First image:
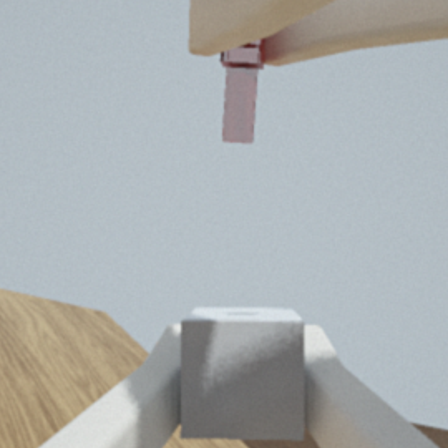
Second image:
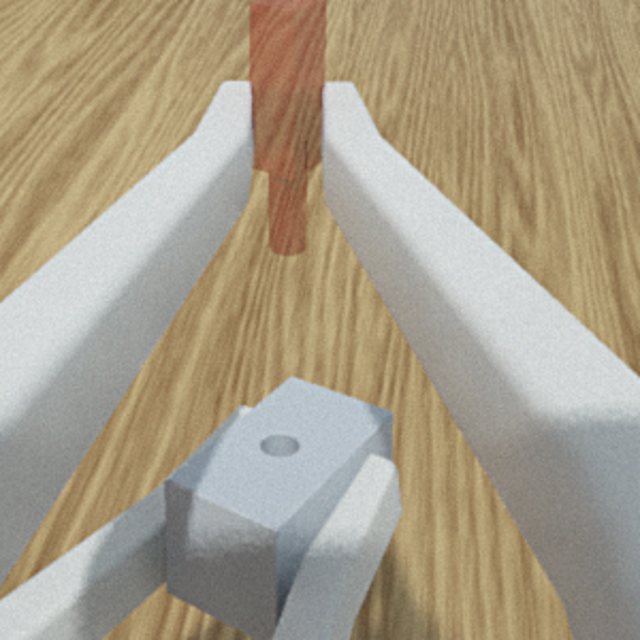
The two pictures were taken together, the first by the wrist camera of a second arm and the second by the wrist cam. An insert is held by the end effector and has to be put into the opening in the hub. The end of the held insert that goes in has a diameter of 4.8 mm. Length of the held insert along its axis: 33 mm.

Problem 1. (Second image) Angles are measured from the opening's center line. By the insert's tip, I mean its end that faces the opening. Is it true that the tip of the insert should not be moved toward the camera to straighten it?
No
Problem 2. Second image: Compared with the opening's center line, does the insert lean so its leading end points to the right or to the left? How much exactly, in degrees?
0°
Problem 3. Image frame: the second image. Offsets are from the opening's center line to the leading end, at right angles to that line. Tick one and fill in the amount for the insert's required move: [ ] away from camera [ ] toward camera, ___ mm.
Toward camera, 2.9 mm
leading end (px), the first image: x=237, y=142
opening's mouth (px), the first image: x=240, y=313
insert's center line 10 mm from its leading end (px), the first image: x=241, y=76
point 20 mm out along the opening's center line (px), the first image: x=241, y=180
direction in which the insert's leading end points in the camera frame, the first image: [-0.06, 0.99, 0.11]
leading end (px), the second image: x=287, y=246
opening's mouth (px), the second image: x=279, y=444
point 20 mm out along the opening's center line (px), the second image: x=279, y=301
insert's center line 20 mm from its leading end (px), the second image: x=287, y=102
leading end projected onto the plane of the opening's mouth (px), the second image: x=287, y=431
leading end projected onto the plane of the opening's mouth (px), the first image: x=236, y=312
